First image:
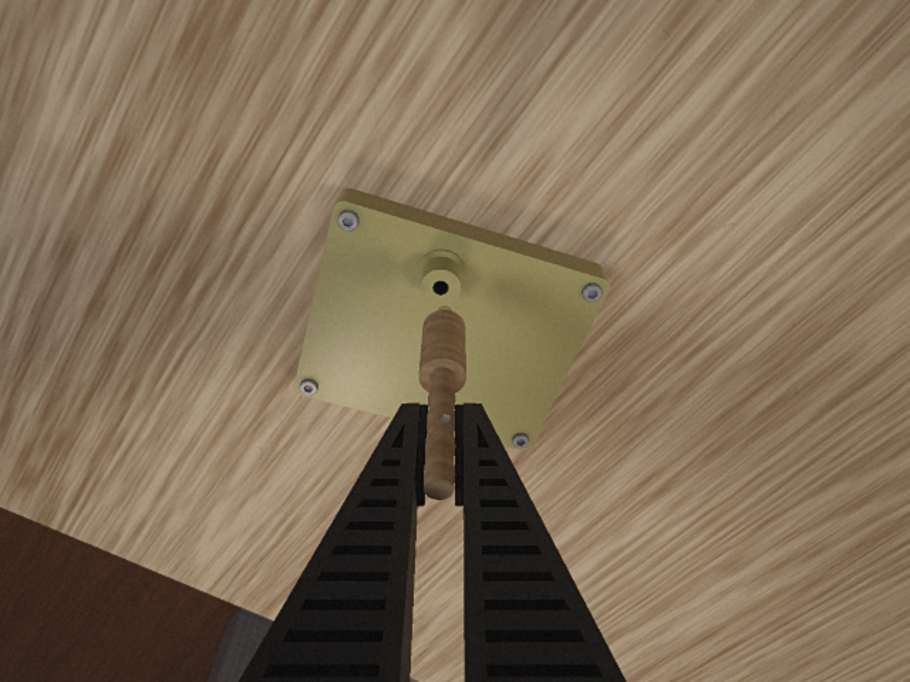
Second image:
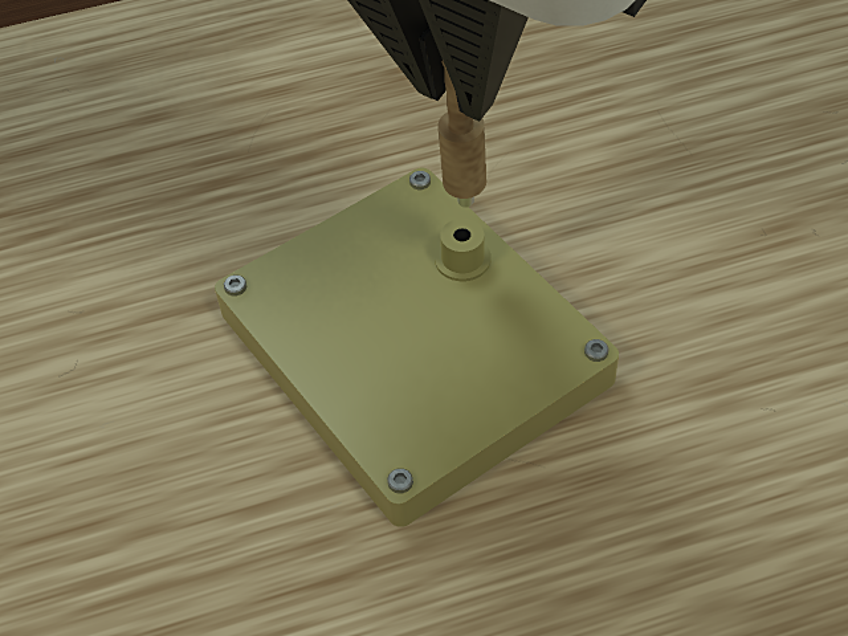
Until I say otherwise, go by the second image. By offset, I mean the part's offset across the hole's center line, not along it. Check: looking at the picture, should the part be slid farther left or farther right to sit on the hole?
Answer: Farther left
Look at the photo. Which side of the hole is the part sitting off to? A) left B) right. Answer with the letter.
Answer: B
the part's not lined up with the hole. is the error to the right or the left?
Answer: to the right
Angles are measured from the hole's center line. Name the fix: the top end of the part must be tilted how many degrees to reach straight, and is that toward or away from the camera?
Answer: 3 degrees away from the camera
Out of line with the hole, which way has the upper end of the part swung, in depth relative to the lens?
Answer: Toward the lens
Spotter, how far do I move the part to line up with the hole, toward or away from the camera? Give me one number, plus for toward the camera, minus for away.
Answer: -0.9 mm
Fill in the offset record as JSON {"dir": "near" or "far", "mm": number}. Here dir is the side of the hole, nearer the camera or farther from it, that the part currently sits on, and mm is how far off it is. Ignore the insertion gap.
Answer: {"dir": "near", "mm": 0.9}
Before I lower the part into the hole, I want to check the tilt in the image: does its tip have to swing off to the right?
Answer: No
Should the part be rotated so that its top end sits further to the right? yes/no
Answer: yes
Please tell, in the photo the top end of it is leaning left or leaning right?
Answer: left
